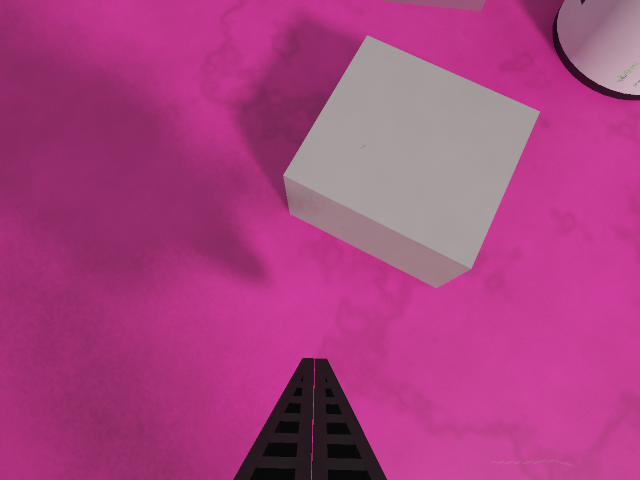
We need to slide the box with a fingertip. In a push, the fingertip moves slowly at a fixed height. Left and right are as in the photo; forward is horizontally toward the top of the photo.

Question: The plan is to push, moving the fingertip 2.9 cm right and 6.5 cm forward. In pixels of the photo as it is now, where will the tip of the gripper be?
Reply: (387, 194)

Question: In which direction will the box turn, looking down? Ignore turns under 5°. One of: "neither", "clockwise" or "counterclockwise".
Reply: neither

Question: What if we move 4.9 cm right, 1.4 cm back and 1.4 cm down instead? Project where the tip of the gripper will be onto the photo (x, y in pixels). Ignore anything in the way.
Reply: (444, 404)

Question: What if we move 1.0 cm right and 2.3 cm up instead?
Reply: (347, 369)
